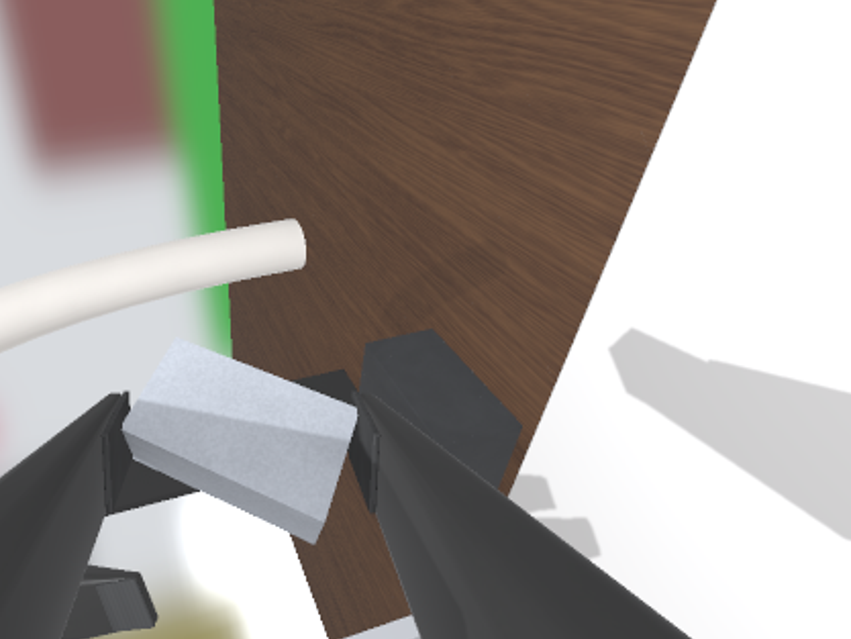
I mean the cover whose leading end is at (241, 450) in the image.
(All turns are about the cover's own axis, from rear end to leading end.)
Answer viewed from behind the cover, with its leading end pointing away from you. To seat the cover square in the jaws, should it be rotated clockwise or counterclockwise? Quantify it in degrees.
counterclockwise, 24 degrees
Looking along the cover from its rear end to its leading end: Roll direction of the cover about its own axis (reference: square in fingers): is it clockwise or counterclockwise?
clockwise
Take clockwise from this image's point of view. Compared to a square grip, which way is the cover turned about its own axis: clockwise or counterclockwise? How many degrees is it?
clockwise, 24 degrees
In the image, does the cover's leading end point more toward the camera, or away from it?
away
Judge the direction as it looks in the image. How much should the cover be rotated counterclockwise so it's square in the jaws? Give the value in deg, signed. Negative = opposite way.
24
